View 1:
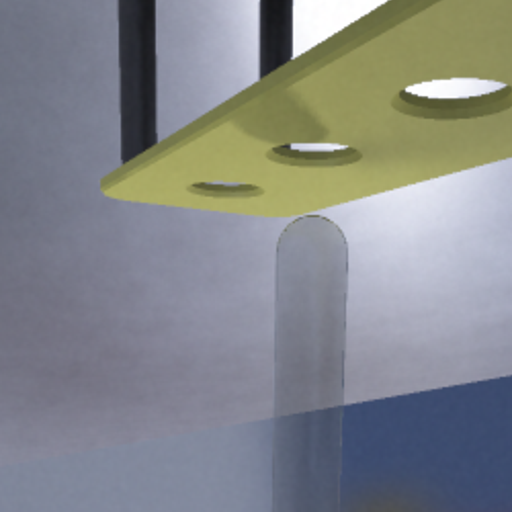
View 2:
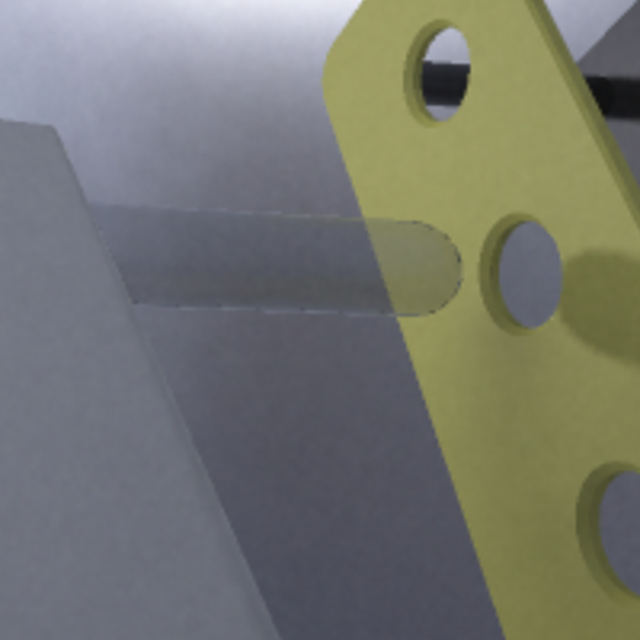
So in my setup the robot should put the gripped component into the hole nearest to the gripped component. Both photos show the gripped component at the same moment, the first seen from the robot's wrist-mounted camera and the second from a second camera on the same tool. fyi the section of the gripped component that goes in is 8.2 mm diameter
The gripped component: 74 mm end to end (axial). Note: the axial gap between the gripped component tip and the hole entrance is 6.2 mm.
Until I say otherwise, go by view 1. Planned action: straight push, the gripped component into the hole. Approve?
Yes. It's lined up and straight, so slide it straight in.
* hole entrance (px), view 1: (313, 155)
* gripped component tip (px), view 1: (313, 216)
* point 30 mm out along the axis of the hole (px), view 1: (306, 427)
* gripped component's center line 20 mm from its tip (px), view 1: (308, 395)
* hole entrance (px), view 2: (518, 274)
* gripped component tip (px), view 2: (452, 270)
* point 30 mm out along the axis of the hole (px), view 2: (197, 258)
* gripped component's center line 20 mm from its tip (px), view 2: (238, 260)
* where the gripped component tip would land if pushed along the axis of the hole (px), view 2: (516, 273)
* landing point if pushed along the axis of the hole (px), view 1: (314, 156)
